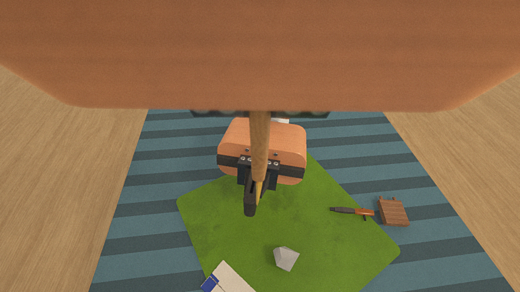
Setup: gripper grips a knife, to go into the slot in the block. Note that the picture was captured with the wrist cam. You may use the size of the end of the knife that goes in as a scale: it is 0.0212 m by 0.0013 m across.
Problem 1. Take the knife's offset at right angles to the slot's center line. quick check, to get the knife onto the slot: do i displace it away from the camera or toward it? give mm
away from the camera, 16.5 mm
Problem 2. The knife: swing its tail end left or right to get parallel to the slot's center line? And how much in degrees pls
right, 1 degree
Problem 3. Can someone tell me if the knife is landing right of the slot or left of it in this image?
It's landing right of it.
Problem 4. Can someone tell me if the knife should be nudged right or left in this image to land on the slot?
It should be nudged left.
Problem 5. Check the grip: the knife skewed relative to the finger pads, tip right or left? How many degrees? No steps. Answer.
0 degrees
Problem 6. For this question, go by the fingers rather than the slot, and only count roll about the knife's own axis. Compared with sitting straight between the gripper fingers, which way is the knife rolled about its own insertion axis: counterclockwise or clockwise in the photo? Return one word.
clockwise
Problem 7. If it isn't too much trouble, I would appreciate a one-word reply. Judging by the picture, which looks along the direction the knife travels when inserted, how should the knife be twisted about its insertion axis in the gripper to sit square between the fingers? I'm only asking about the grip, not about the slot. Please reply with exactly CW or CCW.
CCW
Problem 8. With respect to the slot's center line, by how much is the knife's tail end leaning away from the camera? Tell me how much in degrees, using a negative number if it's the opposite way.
-7
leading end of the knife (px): (259, 196)
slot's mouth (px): (253, 182)
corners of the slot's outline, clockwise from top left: (254, 173), (256, 173), (252, 193), (249, 192)
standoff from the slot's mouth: 4.5 mm
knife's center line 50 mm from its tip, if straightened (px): (261, 164)
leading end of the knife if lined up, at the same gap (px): (253, 180)
